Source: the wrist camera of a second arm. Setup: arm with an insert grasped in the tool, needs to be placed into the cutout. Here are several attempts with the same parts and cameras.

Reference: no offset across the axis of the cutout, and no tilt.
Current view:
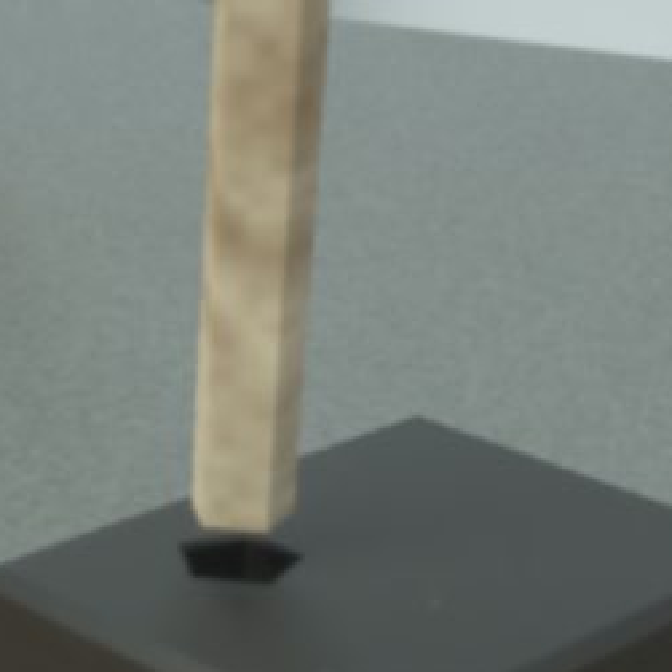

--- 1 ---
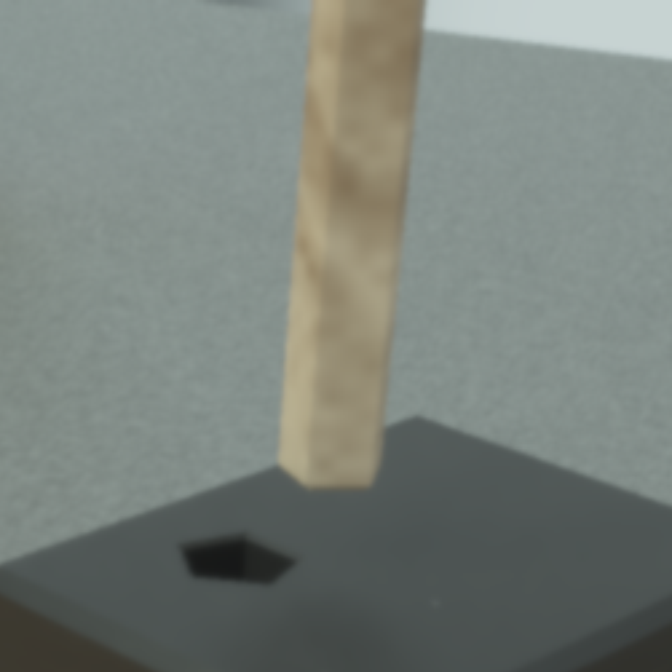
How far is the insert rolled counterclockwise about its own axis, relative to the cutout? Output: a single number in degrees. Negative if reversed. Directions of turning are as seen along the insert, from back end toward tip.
13.7
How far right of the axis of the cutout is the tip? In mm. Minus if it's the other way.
6.1
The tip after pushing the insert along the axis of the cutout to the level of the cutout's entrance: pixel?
(324,557)
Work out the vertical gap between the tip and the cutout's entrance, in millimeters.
6.1

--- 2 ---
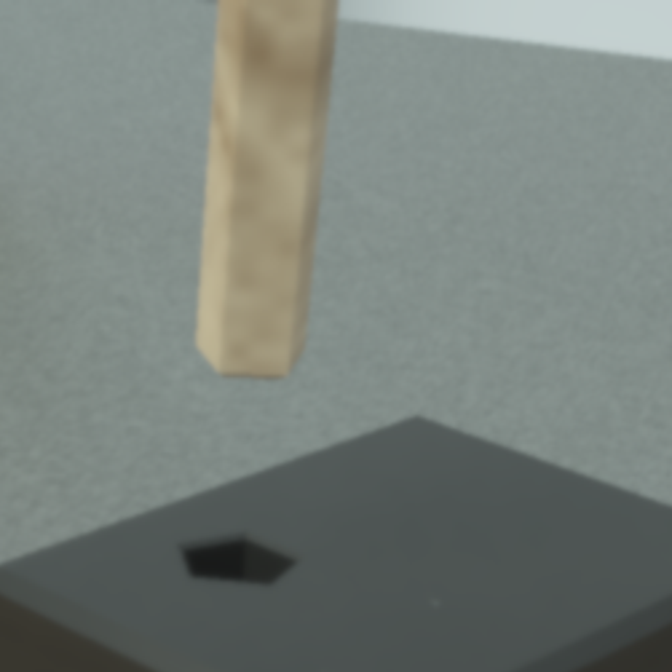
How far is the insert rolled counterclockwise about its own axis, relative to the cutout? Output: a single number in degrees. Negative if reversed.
10.2
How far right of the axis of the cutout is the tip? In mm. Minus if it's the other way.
0.1
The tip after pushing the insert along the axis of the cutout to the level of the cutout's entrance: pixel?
(238,575)
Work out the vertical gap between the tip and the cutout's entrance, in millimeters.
15.3

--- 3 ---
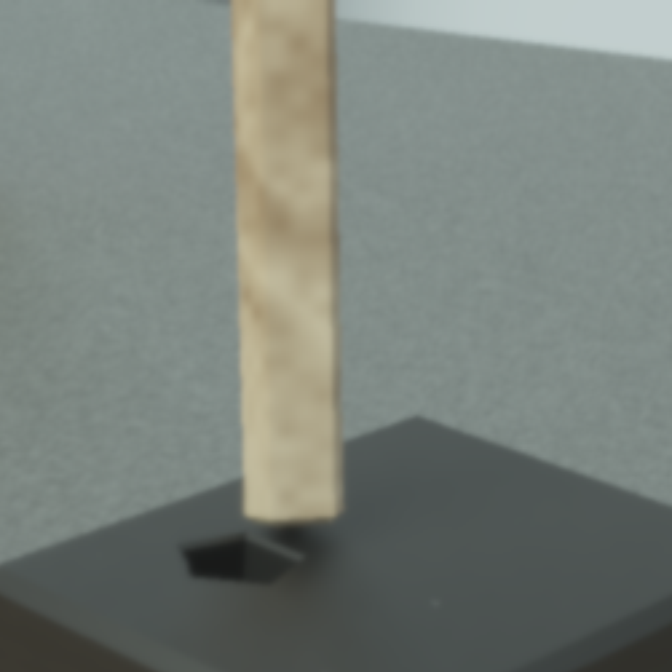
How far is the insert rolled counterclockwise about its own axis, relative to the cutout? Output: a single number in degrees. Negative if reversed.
14.7
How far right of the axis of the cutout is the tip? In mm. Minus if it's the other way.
4.1
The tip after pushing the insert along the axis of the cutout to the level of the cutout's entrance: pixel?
(295,535)
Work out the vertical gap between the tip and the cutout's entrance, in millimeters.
1.1

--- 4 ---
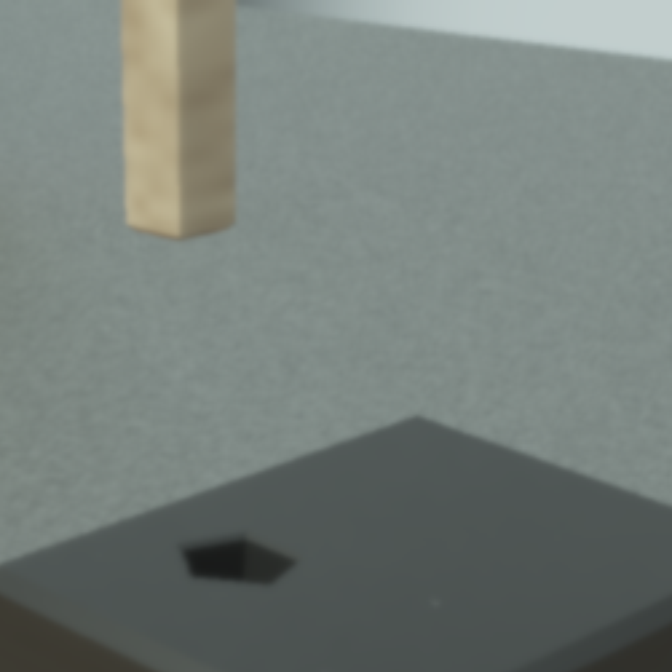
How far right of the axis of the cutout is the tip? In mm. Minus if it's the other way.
-5.0
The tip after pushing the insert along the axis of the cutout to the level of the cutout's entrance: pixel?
(169,531)
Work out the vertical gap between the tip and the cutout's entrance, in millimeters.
21.9

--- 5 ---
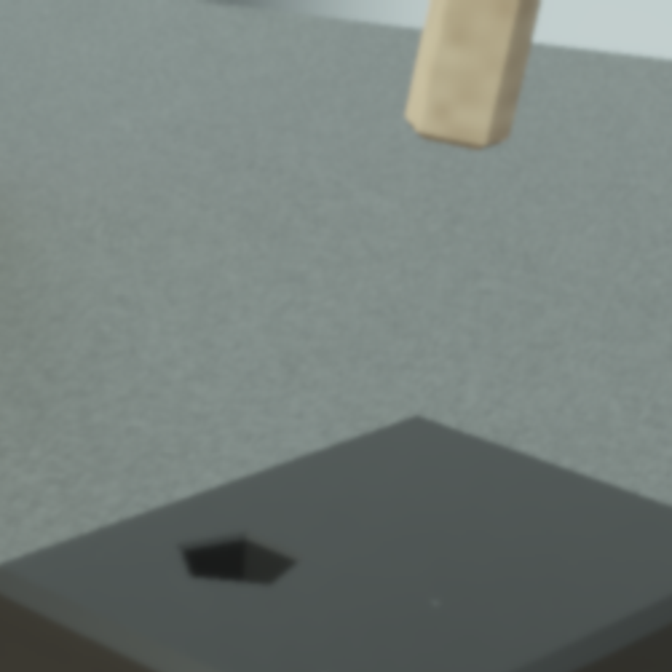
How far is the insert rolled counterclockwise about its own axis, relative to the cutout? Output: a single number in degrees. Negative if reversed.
-2.0
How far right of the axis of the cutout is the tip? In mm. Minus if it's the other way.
12.5
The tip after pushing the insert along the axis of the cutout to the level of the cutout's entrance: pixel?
(414,512)
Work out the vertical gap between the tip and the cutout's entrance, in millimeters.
27.0

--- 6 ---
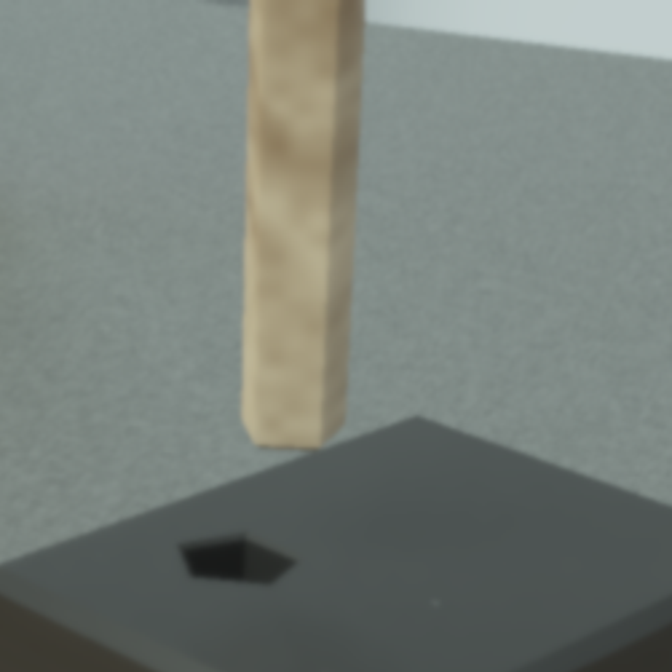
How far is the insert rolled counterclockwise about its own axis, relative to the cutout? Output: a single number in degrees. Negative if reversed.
0.8
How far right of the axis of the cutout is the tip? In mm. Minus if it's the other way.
3.2
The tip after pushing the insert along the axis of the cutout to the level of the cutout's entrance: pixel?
(283,552)
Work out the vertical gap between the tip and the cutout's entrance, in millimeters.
8.8
